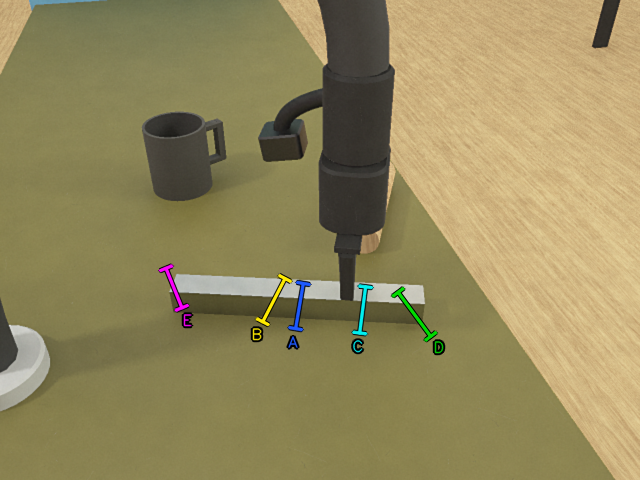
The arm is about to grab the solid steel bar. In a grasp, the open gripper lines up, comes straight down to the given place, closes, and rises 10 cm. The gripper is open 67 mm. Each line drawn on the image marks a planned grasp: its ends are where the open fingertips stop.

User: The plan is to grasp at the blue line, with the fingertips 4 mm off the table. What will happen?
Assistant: It's held firmly, and lifts cleanly.
